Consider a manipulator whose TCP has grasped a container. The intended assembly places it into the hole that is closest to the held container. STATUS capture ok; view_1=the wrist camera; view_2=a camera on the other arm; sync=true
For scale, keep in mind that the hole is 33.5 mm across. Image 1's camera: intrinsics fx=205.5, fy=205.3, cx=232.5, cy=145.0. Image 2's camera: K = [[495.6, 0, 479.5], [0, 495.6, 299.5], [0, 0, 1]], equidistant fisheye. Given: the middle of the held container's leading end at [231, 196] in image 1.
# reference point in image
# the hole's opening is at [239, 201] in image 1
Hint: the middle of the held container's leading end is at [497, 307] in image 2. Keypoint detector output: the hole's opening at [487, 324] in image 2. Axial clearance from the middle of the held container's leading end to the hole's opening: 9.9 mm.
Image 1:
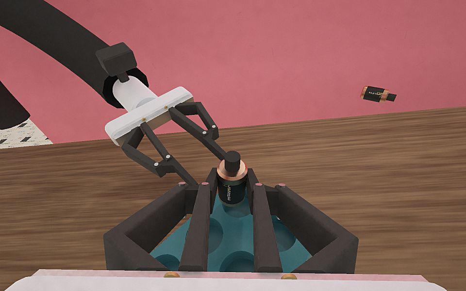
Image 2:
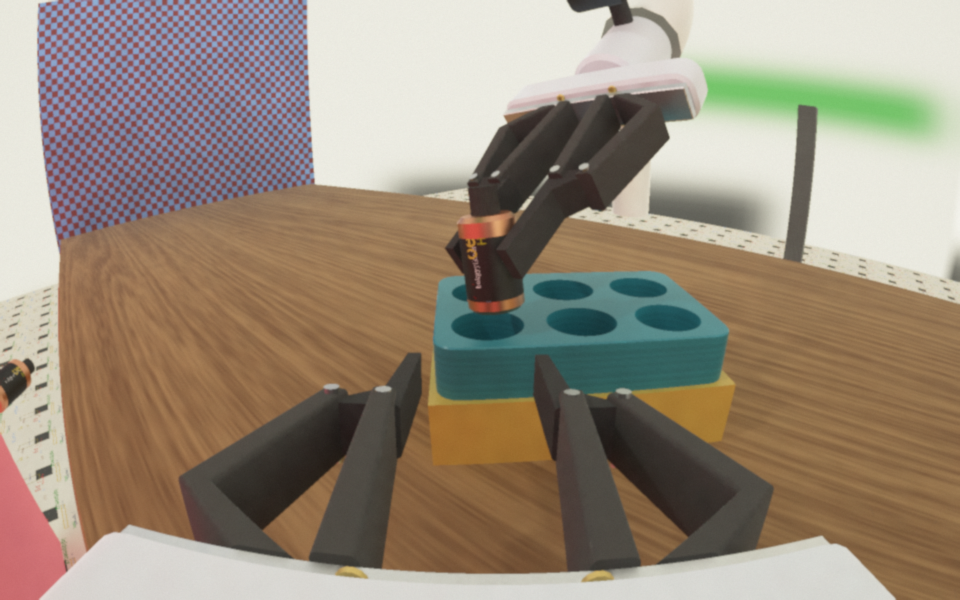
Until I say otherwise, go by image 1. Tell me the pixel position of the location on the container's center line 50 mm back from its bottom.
[232, 159]
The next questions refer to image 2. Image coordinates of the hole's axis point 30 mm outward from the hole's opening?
[486, 261]
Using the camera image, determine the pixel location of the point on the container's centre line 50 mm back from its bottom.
[483, 194]
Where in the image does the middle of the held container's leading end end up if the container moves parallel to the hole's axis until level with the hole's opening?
[497, 328]
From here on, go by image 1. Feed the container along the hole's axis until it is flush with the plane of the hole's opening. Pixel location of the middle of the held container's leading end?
[233, 201]
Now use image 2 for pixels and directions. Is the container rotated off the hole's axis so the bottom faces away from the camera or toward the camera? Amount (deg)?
toward, 5°
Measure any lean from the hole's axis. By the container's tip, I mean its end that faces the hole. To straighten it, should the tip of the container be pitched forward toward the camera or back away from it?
The tip should be pitched back away from the camera.
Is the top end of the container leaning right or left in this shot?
Left.
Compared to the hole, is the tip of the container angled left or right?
Right.
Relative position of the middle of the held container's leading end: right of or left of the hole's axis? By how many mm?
right, 4 mm
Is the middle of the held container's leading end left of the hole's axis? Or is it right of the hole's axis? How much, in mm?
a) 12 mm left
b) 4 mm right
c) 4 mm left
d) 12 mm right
b
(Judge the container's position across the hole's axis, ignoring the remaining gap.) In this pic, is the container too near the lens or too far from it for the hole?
Too near
